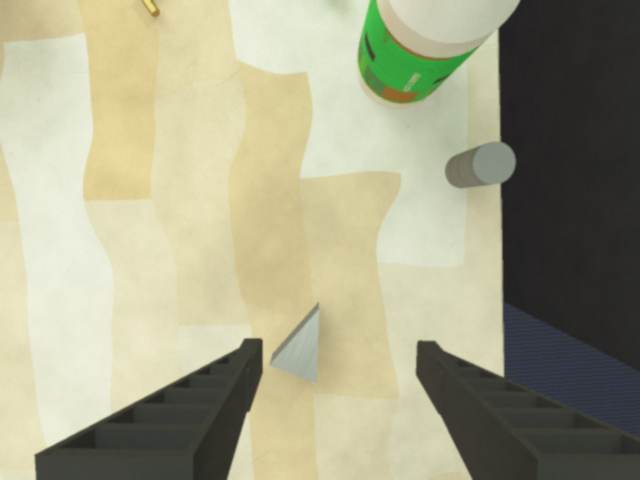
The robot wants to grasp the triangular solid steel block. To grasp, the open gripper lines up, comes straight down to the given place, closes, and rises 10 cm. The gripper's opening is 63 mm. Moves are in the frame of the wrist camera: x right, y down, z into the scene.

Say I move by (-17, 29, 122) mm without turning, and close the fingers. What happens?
It's held firmly, and lifts cleanly.

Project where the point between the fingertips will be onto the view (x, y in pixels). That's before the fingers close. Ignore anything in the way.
(308, 341)

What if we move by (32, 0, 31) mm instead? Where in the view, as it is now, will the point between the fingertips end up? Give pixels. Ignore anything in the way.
(400, 336)

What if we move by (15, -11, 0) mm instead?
(375, 330)

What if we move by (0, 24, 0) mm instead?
(340, 415)

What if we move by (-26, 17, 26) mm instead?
(283, 373)
